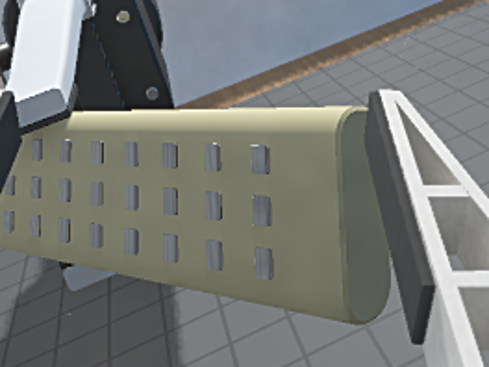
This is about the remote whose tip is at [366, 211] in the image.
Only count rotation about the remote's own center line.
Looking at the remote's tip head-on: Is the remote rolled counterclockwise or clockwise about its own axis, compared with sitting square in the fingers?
clockwise
